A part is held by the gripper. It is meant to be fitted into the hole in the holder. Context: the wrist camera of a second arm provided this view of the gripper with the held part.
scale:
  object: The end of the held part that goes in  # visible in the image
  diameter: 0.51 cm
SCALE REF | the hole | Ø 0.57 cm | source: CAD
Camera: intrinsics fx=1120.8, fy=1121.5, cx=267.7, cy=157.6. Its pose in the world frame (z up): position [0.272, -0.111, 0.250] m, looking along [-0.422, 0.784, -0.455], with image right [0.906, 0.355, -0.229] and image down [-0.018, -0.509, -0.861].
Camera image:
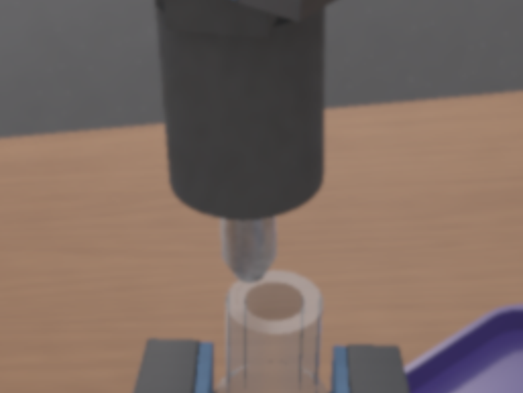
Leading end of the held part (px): [250, 273]
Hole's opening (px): [274, 300]
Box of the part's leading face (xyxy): [235, 264, 264, 282]
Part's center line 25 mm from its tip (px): [241, 32]
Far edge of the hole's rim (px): [274, 281]
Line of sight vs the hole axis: 49°
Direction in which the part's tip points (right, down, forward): [0.02, 0.84, 0.54]

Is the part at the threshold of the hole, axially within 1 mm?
No
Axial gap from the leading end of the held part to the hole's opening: 3 mm
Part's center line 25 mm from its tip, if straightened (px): [252, 33]
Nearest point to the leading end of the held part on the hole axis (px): [275, 276]
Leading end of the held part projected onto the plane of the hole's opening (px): [249, 297]

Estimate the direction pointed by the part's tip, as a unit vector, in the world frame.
[-0.23, 0.00, -0.97]

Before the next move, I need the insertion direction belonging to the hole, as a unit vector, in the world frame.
[-0.26, 0.00, -0.96]

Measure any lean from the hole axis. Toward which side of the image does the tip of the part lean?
Right

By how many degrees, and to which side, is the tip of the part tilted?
2° to the right

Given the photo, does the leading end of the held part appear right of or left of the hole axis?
Left

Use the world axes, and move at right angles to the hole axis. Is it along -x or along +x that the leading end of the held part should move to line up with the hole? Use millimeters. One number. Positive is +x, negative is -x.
2

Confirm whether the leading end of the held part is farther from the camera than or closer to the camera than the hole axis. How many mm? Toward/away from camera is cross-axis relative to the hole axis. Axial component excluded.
0 mm

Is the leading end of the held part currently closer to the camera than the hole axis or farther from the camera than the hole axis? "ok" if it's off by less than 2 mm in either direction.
ok
